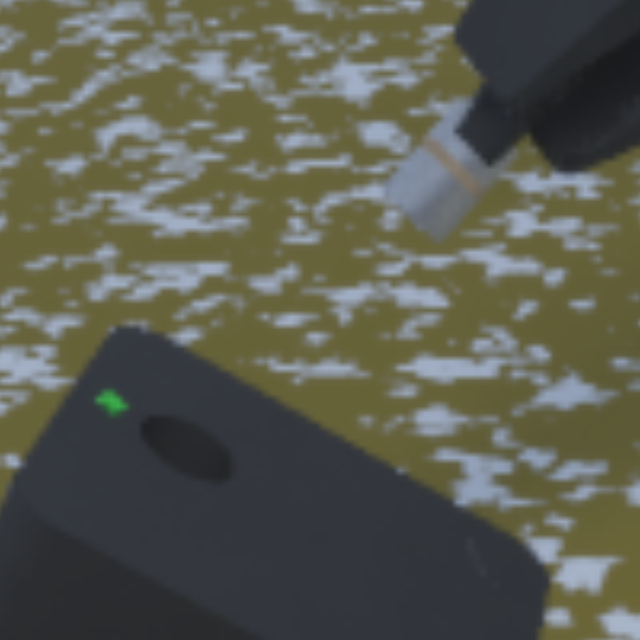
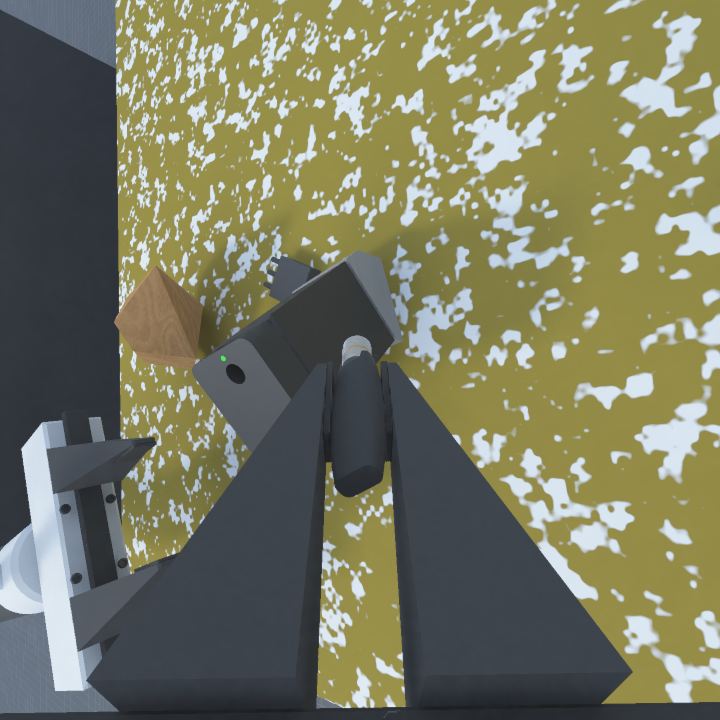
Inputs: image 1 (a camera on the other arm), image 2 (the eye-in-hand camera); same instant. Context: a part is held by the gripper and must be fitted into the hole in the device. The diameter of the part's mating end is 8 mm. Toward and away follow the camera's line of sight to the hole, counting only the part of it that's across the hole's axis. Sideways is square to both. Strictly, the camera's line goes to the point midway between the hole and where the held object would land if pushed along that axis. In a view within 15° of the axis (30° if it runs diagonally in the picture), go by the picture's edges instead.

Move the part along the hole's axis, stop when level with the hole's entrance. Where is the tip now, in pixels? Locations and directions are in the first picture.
(384, 262)
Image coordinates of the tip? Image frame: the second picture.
(357, 347)
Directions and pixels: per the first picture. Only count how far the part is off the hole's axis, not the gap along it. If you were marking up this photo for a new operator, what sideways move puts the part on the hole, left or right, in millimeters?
Left, 7 mm
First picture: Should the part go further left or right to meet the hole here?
left
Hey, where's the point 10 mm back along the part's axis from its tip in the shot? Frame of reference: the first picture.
(476, 141)
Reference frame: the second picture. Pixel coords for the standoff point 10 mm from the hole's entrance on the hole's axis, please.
(217, 388)
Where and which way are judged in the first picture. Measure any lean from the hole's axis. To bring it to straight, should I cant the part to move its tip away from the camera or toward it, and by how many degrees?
Tip away from the camera, 21°
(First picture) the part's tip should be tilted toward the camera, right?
no
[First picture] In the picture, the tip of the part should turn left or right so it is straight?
right
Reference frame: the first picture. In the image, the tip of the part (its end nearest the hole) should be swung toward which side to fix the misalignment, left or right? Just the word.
right
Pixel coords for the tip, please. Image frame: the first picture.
(409, 217)
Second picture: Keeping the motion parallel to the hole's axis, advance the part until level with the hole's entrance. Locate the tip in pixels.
(364, 339)
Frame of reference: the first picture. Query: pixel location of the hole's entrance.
(188, 448)
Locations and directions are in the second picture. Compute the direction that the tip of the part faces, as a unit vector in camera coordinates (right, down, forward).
[-0.01, -0.49, 0.87]
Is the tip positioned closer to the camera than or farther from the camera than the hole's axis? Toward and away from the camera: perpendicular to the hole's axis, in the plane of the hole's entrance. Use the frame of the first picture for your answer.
farther
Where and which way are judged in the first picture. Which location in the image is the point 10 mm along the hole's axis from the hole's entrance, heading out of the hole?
(241, 349)
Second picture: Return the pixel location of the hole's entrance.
(235, 374)
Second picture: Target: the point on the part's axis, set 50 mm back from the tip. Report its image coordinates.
(358, 472)
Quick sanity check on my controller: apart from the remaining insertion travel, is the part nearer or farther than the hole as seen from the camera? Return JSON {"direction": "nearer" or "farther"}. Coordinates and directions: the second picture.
{"direction": "nearer"}
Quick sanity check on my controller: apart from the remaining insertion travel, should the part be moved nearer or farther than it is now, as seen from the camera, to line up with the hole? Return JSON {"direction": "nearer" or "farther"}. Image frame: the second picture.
{"direction": "farther"}
